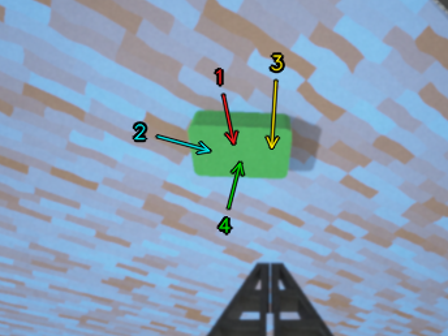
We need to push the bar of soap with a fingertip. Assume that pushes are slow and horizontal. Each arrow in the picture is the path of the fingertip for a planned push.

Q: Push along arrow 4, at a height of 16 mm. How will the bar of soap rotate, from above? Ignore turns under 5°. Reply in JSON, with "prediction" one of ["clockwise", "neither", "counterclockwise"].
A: {"prediction": "neither"}
